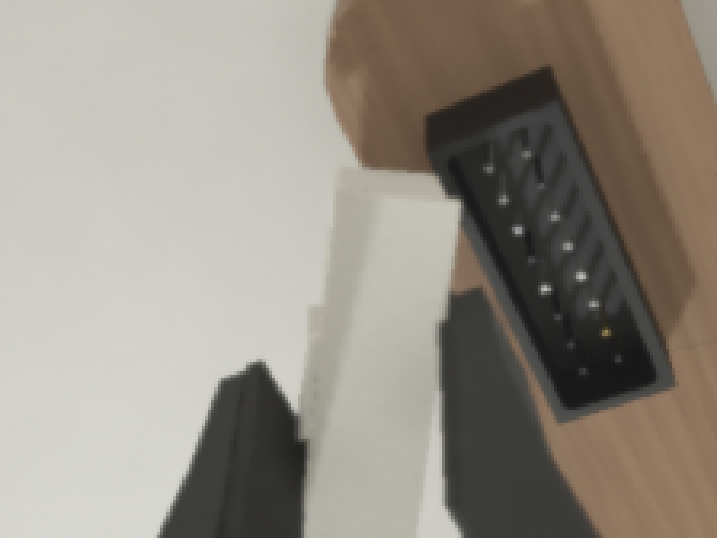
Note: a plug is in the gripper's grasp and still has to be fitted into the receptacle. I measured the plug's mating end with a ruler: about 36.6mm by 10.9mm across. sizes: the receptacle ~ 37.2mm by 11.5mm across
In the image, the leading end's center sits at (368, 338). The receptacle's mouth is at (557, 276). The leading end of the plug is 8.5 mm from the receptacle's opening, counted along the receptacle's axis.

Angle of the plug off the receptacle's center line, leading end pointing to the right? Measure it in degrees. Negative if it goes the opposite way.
-5
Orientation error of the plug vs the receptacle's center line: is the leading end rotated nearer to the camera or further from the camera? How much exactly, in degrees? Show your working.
If it were straight, the plug would be seen about 36° from end-on
It's seen about 17° from end-on
Its back end leans 36 - 17 = 19° nearer to the camera, so its leading end points further from the camera
So: 19° further
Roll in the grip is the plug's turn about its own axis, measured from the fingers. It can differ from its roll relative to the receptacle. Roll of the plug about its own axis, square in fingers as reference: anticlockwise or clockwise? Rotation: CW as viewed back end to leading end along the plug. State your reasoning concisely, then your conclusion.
Across its leading end, its midline runs from (317, 334) to (419, 343)
Square in the fingers, that would run from (321, 358) to (415, 319)
So it's rolled about 29° clockwise
So: Clockwise
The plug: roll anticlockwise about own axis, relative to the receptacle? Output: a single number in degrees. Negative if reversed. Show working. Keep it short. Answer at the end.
Across its leading end, its midline runs from (317, 334) to (419, 343)
Matched to the receptacle, that would run from (322, 359) to (415, 317)
So it's rolled about 31° clockwise
So: -31
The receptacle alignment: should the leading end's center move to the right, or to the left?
Right
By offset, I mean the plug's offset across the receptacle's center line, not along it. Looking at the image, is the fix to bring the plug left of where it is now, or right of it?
The fix is to bring it right.
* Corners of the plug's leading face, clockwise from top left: (335, 165), (440, 174), (399, 500), (301, 490)
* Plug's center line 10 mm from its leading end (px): (372, 368)
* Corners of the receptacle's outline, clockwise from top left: (443, 158), (548, 117), (661, 382), (565, 413)
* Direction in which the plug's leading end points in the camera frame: [0.04, -0.31, 0.95]
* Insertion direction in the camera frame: [0.08, -0.61, 0.79]
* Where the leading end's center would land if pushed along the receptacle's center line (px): (369, 293)
